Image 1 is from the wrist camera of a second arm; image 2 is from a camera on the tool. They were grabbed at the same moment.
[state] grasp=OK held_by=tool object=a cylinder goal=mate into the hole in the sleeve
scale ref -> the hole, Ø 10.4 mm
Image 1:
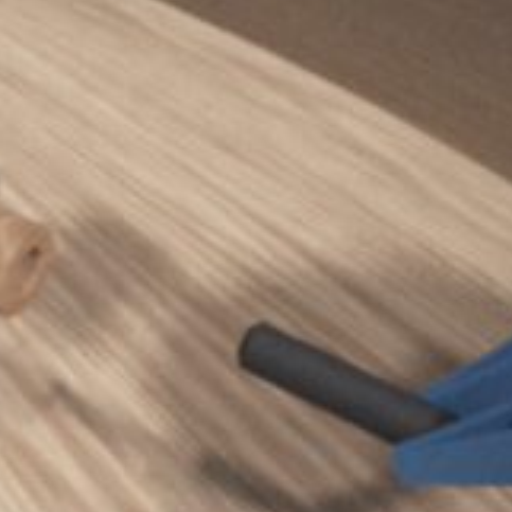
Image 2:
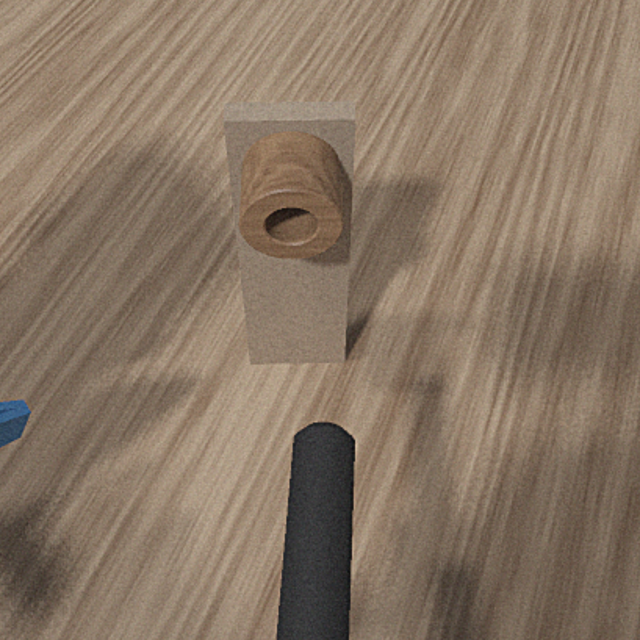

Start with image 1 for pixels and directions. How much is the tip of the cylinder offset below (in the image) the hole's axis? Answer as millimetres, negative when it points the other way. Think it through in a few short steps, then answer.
Tip at (244, 341), hole at (28, 272)
Gap along the axis ≈ 45.1 mm
Pushed straight in, it lands at (42, 254)
Its miss has a component of 22.2 px toward the top of the picture
Scale that way ≈ 4.89 px/mm
Offset = 22.2 / 4.89 = 4.5 mm
=> -4.5

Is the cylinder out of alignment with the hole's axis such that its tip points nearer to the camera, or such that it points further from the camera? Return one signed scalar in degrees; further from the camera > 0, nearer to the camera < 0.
3

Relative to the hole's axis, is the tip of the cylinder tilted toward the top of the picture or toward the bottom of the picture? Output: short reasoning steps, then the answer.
Tip at (244, 341)
30 mm back along its center line: (385, 411)
If it were straight, that would be at (389, 402)
The difference has a component of 9.5 px toward the bottom of the picture
At about 5.63 px/mm, that's 9.5 / 5.63 = 1.7 mm
Its rear end leans asin(1.7 / 30) = 3° that way, so its tip points toward the top of the picture
=> up

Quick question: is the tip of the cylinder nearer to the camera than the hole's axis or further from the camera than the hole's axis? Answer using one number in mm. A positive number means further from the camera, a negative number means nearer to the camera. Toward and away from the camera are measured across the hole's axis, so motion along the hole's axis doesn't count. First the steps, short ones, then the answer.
Image 1: tip at (244, 341), hole at (28, 272)
Image 2: tip at (324, 431), hole at (291, 226)
Let g be the gap along the axis, d the offset away from image 1's camera, and s the offset downward in image 1
s ≈ -4.5 mm
In image 1 it looks 42.4 mm out along the axis: 0.92 g + 0.4 d + 0.01 s = 42.4
In image 2 it looks 5.2 mm across the axis (right is positive): 0.75 d - 0.66 s = 5.2
Solving: g = 44.8 mm, d = 3.0 mm
=> 3.0
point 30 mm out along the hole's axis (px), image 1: (160, 331)
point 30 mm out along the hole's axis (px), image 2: (291, 356)
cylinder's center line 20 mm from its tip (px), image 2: (317, 558)
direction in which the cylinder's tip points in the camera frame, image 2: [0.06, -0.75, 0.66]
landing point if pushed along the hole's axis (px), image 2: (318, 221)
